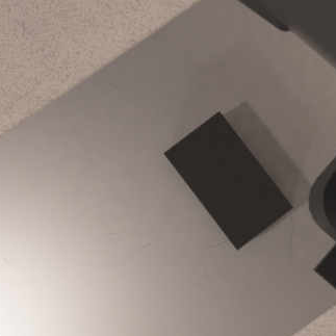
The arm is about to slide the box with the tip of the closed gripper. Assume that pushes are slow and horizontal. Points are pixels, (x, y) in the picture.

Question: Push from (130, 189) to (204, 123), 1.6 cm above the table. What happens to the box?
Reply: It slides, and turns clockwise by about 40° (seen from above).
